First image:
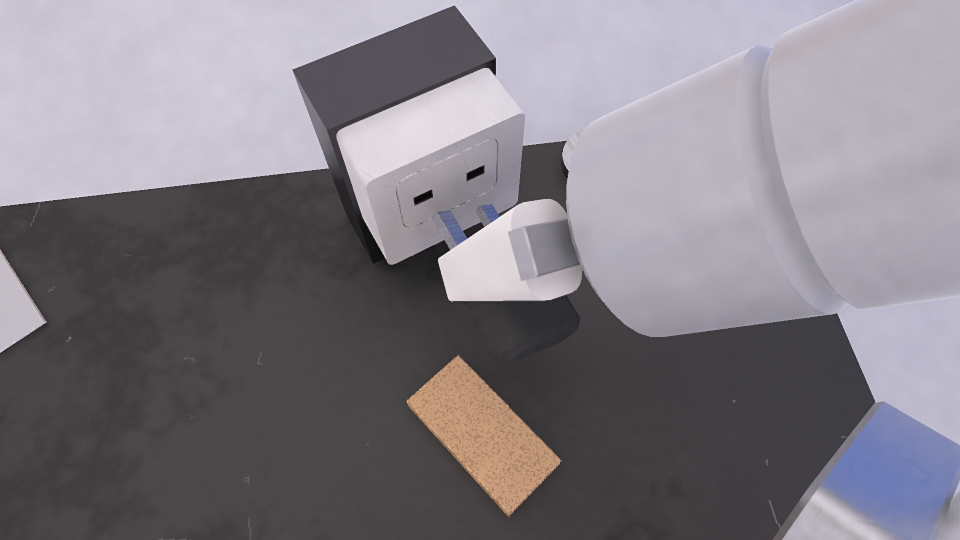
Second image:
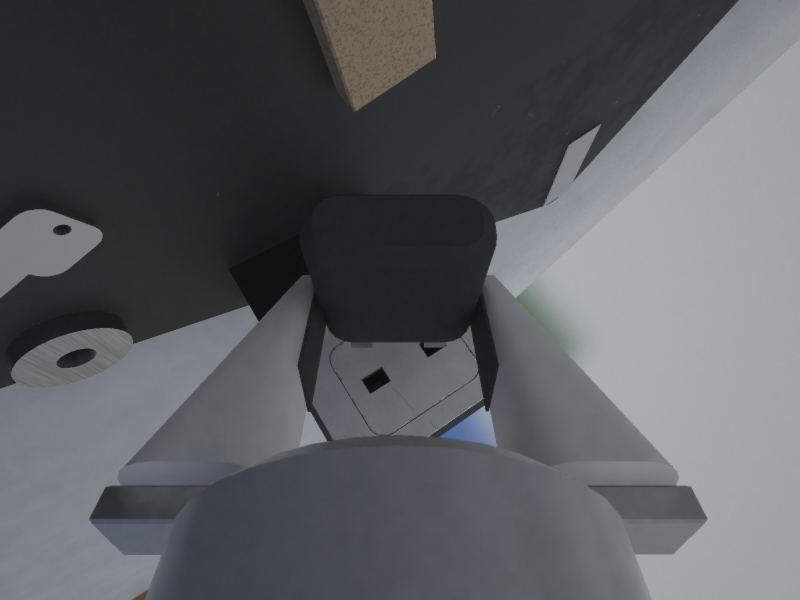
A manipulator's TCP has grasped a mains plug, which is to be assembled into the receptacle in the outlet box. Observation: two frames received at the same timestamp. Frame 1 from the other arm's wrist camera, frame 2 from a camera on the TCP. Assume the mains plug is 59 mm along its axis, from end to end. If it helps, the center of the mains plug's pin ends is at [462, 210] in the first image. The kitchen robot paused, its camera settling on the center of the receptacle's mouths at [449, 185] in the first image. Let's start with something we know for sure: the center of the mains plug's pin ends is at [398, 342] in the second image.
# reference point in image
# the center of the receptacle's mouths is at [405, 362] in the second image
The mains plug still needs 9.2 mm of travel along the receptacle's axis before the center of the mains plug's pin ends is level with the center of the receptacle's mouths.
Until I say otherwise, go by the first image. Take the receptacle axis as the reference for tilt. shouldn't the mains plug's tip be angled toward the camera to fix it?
no
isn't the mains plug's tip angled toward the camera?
yes
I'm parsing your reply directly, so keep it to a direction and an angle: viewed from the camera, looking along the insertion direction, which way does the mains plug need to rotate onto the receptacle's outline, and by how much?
counterclockwise 33°
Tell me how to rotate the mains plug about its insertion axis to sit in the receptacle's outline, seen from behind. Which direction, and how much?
Counterclockwise, 33 degrees
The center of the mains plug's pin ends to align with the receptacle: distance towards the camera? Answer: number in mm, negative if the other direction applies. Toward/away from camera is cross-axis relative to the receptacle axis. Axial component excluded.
5
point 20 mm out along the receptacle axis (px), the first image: [476, 225]
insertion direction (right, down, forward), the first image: [-0.49, -0.78, 0.39]
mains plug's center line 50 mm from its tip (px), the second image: [398, 247]
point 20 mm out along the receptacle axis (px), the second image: [410, 344]
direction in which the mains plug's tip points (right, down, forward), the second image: [0.00, 0.47, 0.88]
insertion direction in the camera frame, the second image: [-0.07, 0.37, 0.93]
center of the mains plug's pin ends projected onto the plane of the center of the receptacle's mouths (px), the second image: [396, 350]
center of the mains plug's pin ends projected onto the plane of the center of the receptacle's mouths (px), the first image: [450, 192]
